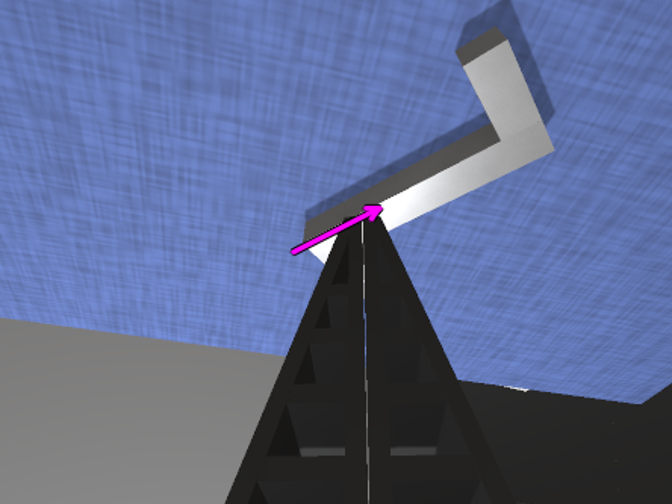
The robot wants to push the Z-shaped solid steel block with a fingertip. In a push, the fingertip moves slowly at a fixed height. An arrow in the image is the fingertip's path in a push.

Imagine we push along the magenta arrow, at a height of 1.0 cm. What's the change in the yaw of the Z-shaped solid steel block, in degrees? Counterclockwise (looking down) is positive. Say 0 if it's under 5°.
0
